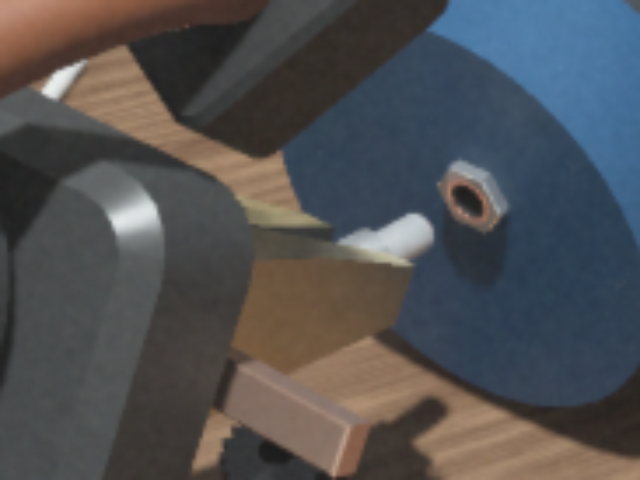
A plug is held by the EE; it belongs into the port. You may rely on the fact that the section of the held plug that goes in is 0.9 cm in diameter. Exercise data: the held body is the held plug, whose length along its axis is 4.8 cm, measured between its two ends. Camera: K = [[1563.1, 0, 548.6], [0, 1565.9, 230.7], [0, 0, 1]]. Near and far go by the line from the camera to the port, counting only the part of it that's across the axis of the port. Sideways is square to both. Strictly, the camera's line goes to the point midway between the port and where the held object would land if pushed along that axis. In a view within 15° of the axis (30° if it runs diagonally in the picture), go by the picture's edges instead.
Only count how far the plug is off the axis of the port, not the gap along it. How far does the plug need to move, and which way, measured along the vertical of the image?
2.0 mm toward the bottom

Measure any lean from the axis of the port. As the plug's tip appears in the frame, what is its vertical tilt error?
Tip tilted down

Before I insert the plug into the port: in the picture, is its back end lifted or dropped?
Lifted
